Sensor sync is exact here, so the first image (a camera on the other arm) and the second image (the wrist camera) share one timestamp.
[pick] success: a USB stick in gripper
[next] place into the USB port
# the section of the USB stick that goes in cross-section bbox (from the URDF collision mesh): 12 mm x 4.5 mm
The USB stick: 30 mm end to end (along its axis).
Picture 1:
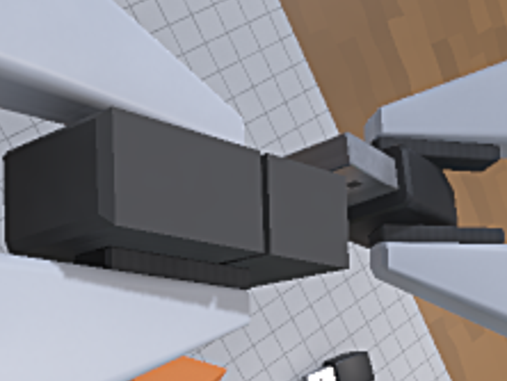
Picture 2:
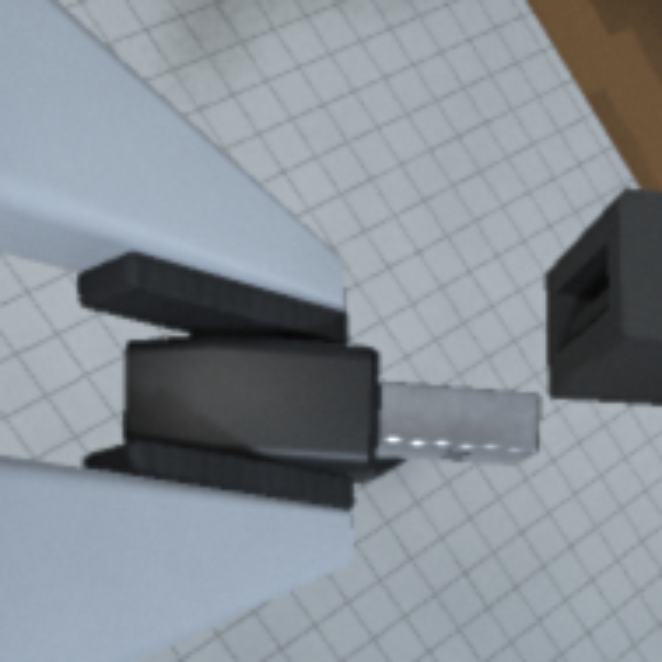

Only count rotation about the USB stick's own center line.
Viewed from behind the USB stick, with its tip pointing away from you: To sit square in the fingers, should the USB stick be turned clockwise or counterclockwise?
counterclockwise

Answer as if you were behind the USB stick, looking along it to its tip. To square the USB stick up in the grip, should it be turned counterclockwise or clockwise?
counterclockwise

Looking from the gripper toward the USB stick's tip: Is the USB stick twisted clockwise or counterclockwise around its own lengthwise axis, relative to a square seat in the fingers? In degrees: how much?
clockwise, 7.3°

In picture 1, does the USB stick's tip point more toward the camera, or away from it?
toward
